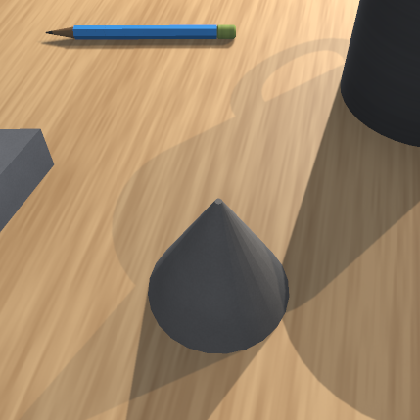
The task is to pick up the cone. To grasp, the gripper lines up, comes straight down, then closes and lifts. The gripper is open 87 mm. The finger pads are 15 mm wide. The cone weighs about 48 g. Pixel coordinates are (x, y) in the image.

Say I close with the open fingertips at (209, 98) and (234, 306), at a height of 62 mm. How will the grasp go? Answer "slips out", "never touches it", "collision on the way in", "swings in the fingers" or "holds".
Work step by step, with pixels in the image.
Way in: clear.
Between the pads: nothing. They close 6 mm short of it.
Answer: never touches it
